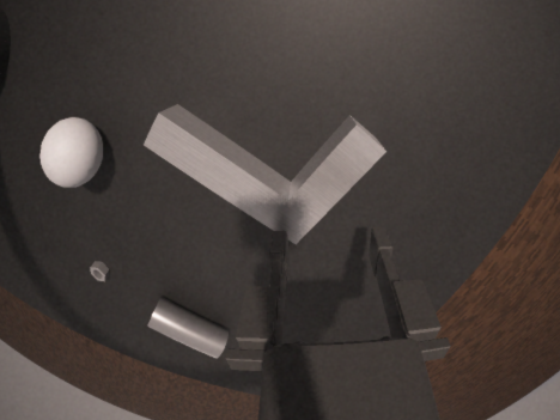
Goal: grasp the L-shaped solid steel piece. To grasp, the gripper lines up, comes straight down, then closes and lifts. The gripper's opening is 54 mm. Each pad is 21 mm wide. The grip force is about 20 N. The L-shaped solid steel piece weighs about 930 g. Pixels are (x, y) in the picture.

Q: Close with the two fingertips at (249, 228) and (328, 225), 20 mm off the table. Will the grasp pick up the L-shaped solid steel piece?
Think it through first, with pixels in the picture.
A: Way in: clear.
The fingers overlap it by 8 mm from their tips.
They meet a corner or a slope.
That's too steep for friction to hold.
Answer: No
